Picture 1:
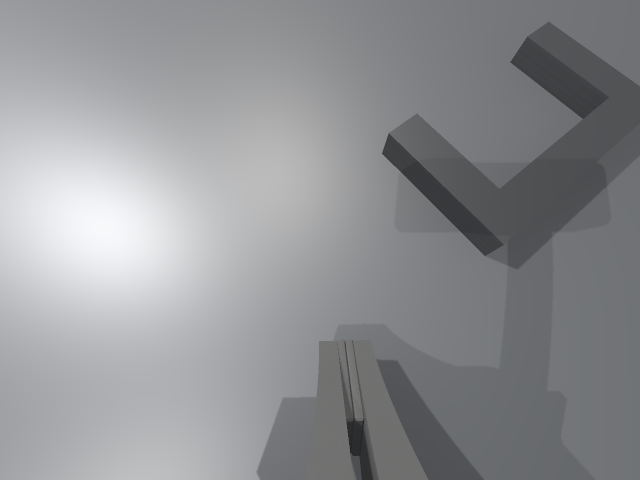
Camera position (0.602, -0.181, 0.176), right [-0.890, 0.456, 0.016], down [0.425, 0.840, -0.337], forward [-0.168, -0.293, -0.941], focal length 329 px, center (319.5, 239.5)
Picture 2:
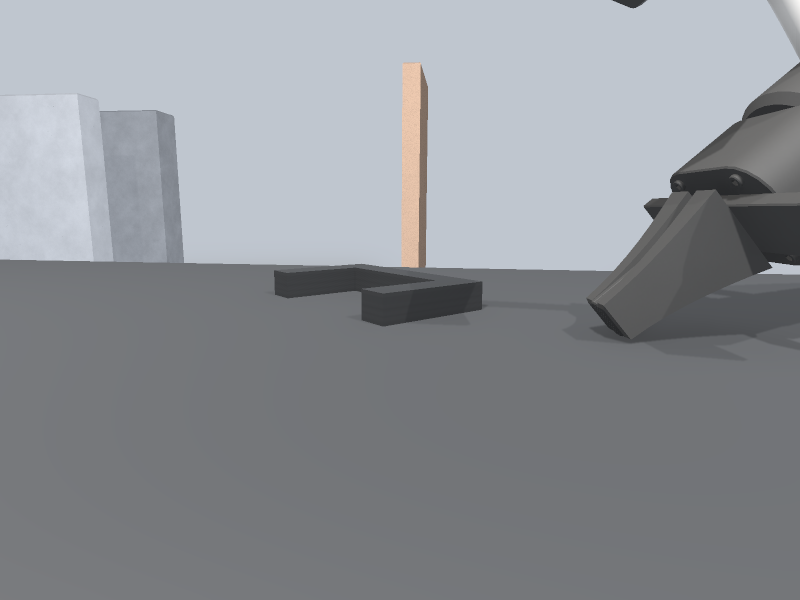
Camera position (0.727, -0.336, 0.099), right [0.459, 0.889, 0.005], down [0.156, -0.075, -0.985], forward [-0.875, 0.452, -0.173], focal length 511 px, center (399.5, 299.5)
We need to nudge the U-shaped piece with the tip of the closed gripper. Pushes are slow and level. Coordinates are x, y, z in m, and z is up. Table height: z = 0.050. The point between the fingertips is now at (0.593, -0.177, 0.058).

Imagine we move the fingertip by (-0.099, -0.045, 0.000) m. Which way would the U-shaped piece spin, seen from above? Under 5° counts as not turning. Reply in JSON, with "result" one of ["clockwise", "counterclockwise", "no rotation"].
{"result": "clockwise"}

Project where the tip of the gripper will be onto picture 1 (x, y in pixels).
(495, 146)

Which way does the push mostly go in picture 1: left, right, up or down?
up

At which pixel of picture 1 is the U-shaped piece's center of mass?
(534, 141)

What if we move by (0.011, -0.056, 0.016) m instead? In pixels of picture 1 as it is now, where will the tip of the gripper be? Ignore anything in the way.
(239, 214)
